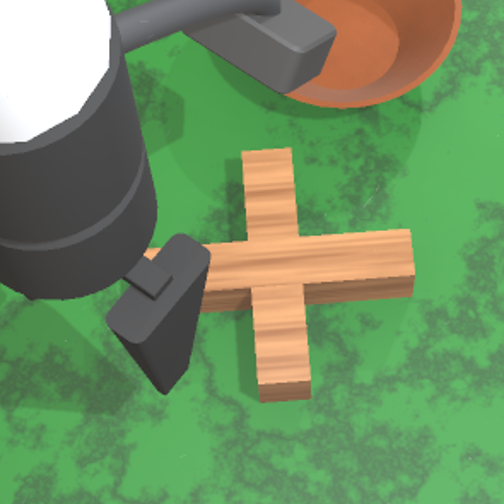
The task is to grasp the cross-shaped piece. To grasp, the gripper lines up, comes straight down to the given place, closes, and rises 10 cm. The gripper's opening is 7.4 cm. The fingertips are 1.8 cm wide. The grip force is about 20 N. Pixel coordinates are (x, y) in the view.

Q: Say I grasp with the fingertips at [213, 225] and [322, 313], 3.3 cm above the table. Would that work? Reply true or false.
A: false
